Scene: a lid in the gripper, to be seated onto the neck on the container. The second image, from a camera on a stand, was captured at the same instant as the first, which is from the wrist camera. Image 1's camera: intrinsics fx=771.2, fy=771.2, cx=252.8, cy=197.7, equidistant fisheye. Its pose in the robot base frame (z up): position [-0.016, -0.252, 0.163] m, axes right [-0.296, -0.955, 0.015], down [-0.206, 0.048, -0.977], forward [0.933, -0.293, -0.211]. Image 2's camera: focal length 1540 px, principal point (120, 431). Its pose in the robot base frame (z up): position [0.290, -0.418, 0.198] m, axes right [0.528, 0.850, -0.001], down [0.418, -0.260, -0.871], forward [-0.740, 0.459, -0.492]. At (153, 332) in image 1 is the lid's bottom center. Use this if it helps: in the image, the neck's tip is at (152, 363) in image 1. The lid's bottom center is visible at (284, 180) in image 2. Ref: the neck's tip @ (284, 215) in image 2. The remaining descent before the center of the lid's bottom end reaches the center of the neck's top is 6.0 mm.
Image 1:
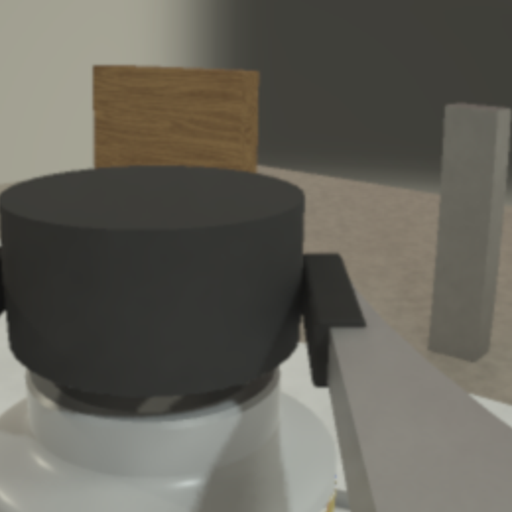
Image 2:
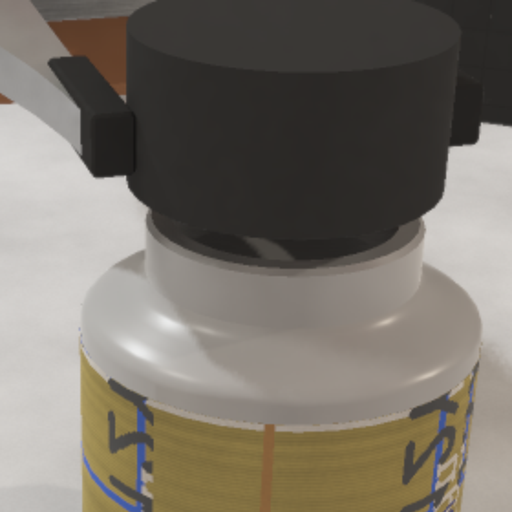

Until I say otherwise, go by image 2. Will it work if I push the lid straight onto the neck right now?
Yes. It's lined up and straight, so push it straight on.
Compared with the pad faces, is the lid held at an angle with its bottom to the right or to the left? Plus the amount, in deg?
0 deg
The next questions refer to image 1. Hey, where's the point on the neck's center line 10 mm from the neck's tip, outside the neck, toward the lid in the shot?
(150, 310)
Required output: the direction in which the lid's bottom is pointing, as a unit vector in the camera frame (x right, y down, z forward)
[-0.02, 0.98, 0.21]
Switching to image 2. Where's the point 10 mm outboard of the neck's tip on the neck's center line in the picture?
(288, 155)
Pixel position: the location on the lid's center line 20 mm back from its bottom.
(290, 55)
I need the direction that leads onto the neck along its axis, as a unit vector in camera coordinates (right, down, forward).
[0.00, 0.87, 0.49]
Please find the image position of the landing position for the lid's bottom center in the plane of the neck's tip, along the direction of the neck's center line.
(282, 215)
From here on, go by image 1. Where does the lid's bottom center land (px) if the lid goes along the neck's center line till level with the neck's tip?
(154, 363)
